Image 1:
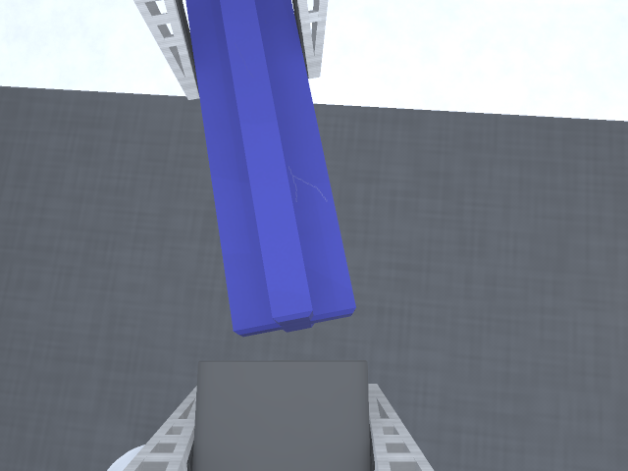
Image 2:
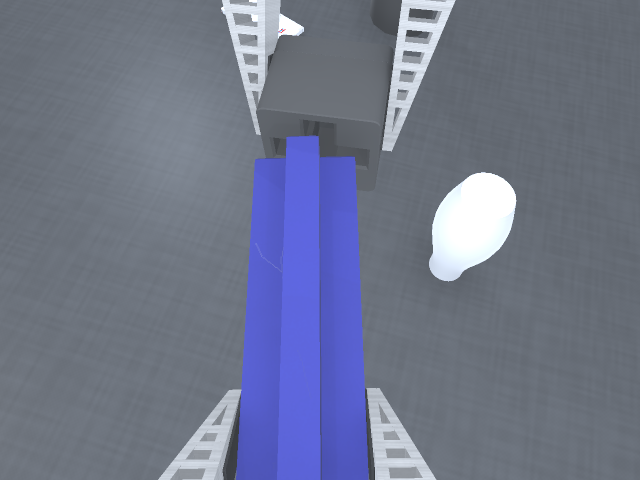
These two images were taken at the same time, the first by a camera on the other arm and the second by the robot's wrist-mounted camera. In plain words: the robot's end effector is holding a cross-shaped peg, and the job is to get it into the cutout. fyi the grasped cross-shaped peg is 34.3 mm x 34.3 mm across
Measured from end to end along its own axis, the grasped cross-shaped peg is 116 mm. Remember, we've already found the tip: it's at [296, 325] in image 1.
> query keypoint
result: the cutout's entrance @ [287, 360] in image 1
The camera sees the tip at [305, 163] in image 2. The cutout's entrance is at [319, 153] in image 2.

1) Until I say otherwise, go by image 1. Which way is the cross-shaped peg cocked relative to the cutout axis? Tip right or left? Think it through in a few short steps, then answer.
Tip at [296, 325]
50 mm back along its center line: [268, 164]
If it were straight, that would be at [297, 160]
The difference has a component of 29.7 px left
At about 3.24 px/mm, that's 29.7 / 3.24 = 9.2 mm
Its rear end leans asin(9.2 / 50) = 11° that way, so its tip points right
So: right

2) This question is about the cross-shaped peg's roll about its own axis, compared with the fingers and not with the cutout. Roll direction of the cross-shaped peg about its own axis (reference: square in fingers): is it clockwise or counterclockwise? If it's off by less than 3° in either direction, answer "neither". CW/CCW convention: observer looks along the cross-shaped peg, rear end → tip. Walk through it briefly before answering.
Across its tip, its midline runs from [241, 335] to [351, 314]
Square in the fingers, that would run from [241, 336] to [351, 314]
So it's rolled about 0°
So: neither

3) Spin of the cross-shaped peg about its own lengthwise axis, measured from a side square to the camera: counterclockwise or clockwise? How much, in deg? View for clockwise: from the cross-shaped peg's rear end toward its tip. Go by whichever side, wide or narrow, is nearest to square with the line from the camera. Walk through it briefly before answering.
Across its tip, its midline runs from [241, 335] to [351, 314]
Square to the camera, that would run from [240, 335] to [351, 314]
So it's rolled about 2° clockwise
So: clockwise, 2°

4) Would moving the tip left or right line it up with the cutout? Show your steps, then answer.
Tip at [296, 325], cutout at [287, 360]
Gap along the axis ≈ 9.7 mm
Pushed straight in, it lands at [296, 360]
Its miss has a component of 9.2 px right
Scale that way ≈ 3.51 px/mm
Offset = 9.2 / 3.51 = 2.6 mm
So: left

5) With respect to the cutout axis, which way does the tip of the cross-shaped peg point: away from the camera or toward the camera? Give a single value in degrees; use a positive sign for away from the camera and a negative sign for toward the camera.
-2

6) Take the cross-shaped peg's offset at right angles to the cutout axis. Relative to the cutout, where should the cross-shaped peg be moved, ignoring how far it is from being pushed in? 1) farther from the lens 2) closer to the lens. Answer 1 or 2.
1

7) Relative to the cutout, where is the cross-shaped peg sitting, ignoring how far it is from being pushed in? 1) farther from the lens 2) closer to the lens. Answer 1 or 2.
2

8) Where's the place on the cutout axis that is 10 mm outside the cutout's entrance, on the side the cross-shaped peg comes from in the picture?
[287, 326]

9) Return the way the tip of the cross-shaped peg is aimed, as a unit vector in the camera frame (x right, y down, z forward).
[0.19, 0.95, -0.26]

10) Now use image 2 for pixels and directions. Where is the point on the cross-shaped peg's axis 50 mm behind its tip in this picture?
[304, 298]

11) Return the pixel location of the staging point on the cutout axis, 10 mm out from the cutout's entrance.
[314, 176]

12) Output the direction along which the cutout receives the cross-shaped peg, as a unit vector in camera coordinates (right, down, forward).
[0.18, -0.88, 0.44]

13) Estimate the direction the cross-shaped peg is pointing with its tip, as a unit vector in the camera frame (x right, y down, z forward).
[-0.01, -0.90, 0.43]

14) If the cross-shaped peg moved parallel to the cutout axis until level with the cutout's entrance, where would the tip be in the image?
[310, 141]
